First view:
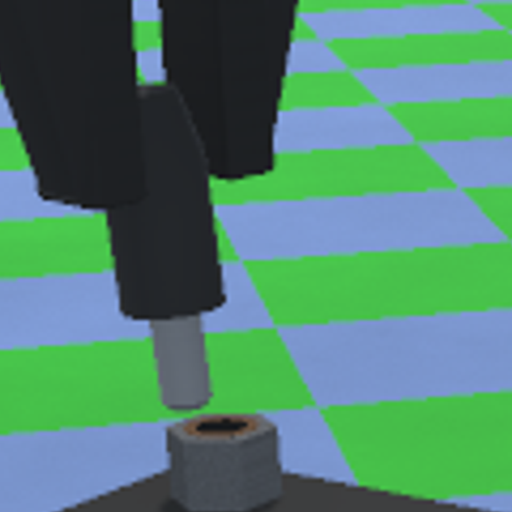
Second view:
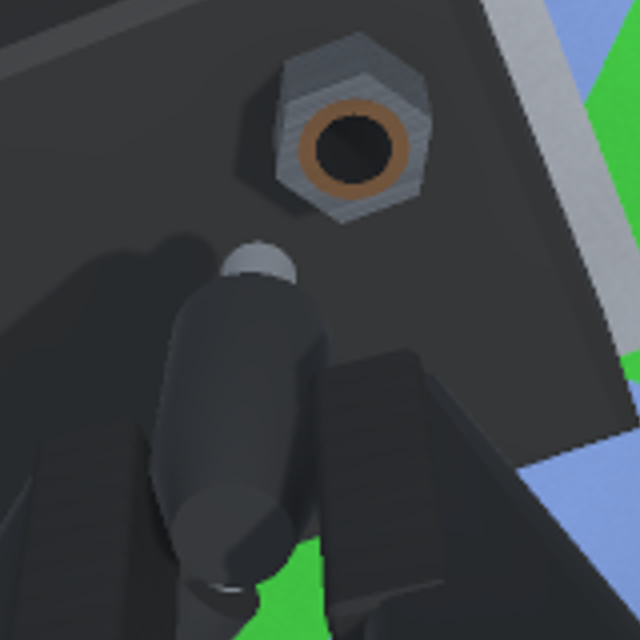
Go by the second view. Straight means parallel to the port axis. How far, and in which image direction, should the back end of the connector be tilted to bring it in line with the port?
3° to the right
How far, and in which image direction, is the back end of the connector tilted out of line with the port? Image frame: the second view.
3° to the left
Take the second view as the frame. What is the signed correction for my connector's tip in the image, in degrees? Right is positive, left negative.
-3°
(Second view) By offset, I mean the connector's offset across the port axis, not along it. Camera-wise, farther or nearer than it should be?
Farther
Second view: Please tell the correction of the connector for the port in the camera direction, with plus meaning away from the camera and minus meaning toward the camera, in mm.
-7.0 mm
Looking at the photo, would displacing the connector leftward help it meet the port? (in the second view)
No
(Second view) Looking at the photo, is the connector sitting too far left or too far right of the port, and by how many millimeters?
Too far left, 7.6 mm
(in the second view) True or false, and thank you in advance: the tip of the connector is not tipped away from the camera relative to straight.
False
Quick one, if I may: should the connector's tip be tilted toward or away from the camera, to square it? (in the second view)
Toward
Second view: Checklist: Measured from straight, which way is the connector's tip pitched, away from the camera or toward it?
The tip is pitched 2° away from the camera.
